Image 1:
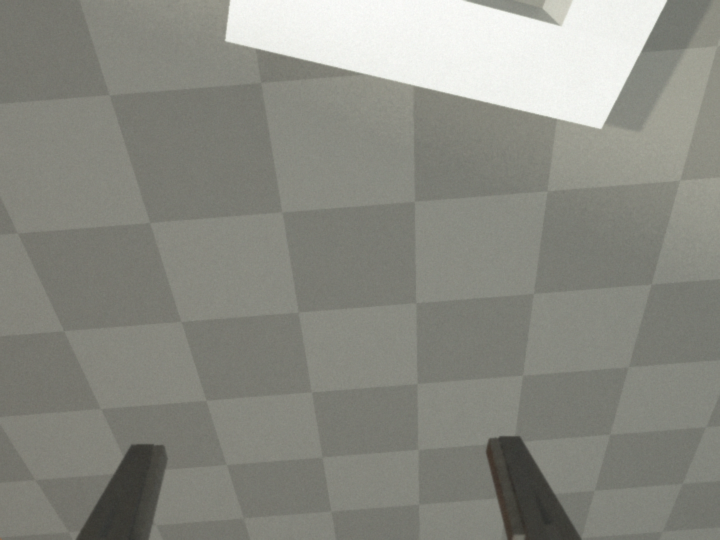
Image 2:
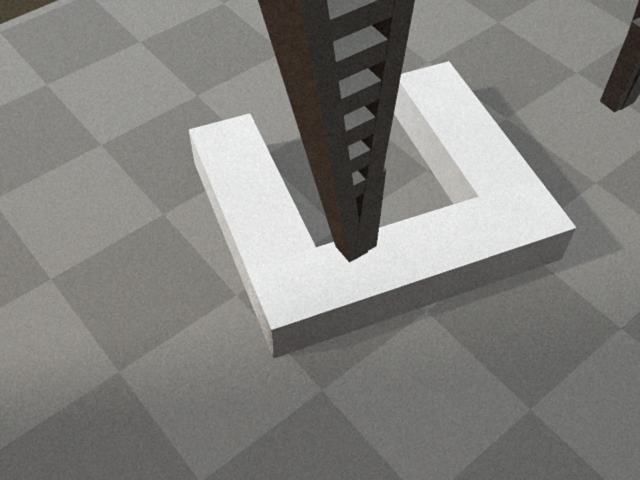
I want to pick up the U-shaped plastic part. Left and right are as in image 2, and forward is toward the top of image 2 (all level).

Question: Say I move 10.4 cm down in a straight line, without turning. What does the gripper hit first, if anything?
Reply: Nothing
